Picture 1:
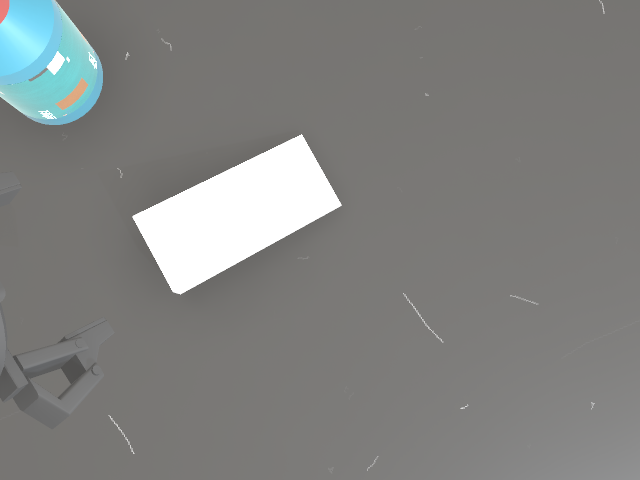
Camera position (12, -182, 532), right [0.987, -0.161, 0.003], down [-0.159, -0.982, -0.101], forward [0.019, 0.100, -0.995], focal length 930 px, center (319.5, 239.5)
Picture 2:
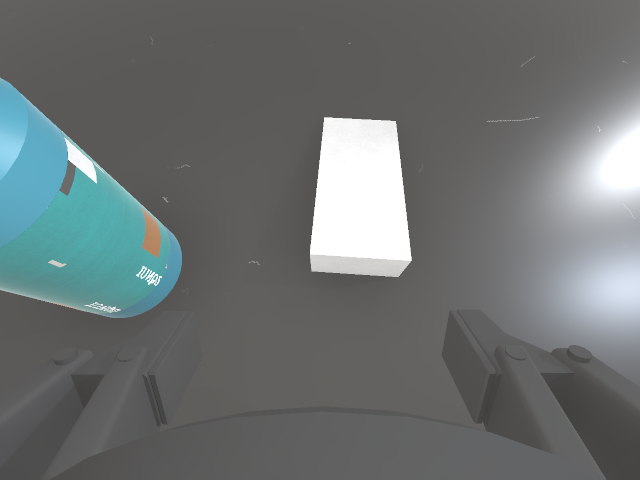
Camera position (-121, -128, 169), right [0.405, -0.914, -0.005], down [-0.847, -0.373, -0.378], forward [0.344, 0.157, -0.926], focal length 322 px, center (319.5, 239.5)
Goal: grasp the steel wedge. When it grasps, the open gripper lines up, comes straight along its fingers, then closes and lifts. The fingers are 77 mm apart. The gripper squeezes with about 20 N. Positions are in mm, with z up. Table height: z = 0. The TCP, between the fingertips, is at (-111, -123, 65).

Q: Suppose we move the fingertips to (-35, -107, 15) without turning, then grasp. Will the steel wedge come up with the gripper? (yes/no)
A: yes

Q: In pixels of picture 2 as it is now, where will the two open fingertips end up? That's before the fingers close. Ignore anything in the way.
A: (279, 200) and (420, 199)

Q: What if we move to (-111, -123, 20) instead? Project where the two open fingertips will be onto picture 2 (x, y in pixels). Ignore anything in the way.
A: (234, 345) and (408, 344)

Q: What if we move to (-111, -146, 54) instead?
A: (270, 366) and (500, 365)

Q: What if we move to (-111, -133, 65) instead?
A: (225, 347) and (475, 346)

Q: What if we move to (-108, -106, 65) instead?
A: (159, 302) and (396, 301)
